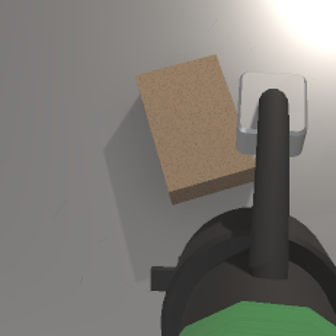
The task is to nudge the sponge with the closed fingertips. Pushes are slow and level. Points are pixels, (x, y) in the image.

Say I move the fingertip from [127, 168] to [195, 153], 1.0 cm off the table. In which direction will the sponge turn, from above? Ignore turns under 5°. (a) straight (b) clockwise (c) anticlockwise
c
